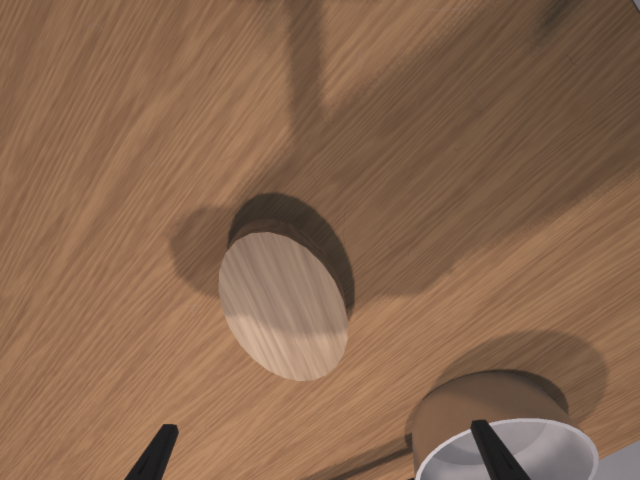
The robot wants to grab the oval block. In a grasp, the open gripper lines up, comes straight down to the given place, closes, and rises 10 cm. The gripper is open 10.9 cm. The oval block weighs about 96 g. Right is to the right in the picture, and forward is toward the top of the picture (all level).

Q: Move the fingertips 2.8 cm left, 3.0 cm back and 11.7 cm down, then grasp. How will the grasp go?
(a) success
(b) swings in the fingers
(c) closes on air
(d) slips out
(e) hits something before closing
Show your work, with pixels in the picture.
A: Open fingertips: (203, 303) and (359, 300)
Their height above the table: 0.9 cm
Way in: clear.
The fingers overlap it by 1.1 cm from their tips.
Width at the pads: 8.2 cm
Once gripped, the pads press on it about 10° from head-on.
Weight: about 96 g
Center of mass: (286, 306), 0.3 cm horizontally from the middle of where it's gripped
The pads can hold that.
Answer: a

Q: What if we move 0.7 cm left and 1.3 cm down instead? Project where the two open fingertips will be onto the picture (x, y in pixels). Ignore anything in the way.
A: (172, 398) and (441, 394)

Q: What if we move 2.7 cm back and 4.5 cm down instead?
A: (217, 383) and (428, 380)

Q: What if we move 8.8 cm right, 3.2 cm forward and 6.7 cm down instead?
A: (390, 262) and (608, 259)

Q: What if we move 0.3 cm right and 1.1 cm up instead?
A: (176, 456) and (491, 452)

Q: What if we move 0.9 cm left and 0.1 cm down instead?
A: (155, 426) and (447, 422)

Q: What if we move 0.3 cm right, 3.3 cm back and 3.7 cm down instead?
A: (220, 404) and (436, 401)

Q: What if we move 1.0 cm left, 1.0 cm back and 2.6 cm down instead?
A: (180, 390) and (423, 386)
